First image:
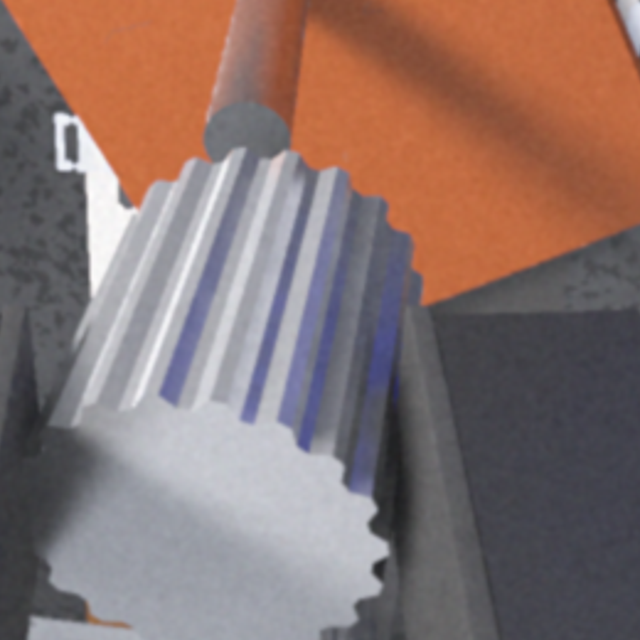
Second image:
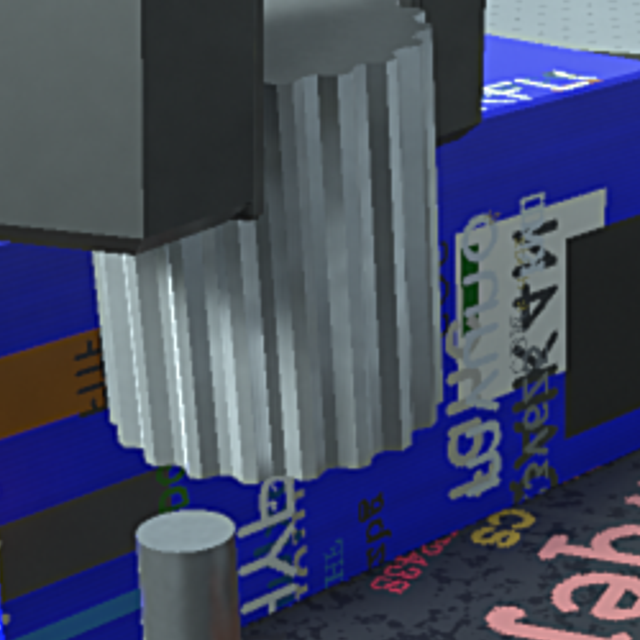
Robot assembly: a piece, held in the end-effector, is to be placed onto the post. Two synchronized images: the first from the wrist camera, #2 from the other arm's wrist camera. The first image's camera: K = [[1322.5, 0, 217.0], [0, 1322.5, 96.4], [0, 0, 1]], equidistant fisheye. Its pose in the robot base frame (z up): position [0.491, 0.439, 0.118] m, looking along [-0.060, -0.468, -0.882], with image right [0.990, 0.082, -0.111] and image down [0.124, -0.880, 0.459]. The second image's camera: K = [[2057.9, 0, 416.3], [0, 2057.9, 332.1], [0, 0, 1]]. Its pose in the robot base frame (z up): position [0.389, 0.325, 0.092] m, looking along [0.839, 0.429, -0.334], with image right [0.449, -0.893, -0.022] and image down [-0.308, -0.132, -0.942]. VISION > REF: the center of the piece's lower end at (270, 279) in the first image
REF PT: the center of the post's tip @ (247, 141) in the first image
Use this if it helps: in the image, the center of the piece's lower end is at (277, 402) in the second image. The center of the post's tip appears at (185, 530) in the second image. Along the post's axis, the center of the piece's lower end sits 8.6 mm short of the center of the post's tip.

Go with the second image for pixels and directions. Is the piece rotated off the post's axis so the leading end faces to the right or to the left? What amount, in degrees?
right, 1°
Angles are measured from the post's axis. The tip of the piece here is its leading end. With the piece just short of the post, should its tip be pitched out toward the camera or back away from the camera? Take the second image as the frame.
Out toward the camera
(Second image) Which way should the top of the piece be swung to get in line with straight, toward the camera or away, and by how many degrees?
Away from the camera, 5°
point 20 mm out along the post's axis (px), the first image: (215, 310)
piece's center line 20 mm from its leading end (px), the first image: (209, 490)
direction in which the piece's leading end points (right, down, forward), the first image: [0.20, -0.47, 0.86]
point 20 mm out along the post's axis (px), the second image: (165, 228)
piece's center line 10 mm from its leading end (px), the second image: (267, 253)
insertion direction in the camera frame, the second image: [0.02, 0.94, 0.33]
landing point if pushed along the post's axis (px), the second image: (283, 528)
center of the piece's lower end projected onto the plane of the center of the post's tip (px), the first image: (279, 211)
